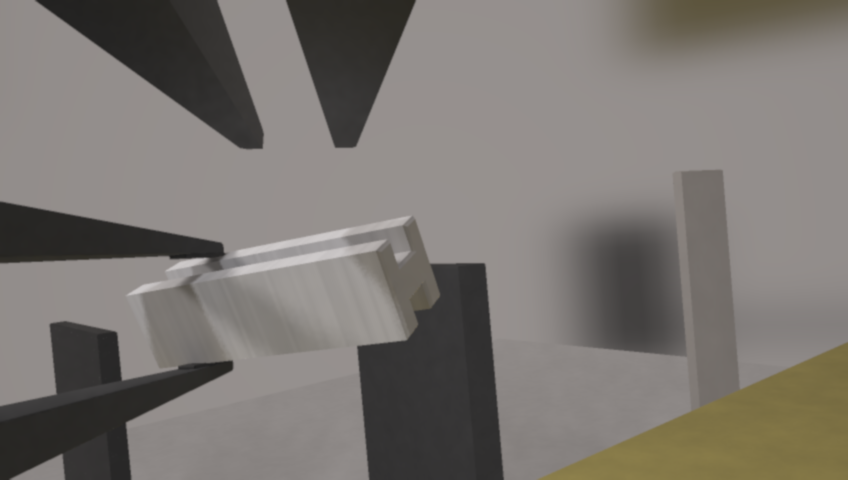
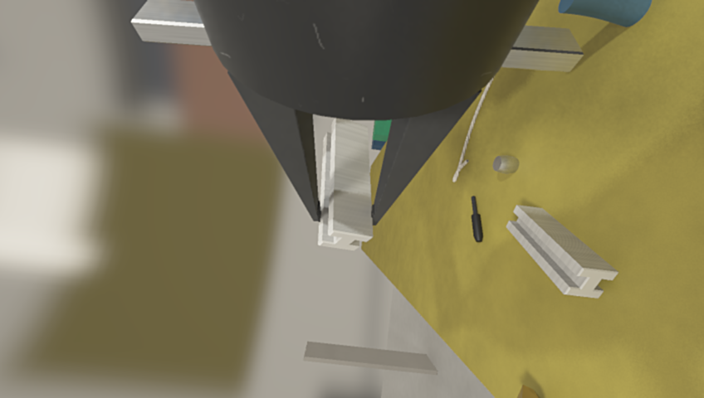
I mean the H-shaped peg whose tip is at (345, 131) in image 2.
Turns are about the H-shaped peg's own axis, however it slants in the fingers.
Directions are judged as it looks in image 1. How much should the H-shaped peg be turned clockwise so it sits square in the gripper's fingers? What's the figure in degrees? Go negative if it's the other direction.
22

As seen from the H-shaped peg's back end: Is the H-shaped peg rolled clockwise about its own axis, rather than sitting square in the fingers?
yes

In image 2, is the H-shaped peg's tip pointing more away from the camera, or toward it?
away

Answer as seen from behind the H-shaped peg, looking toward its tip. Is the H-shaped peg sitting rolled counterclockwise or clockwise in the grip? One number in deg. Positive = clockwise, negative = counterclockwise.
22
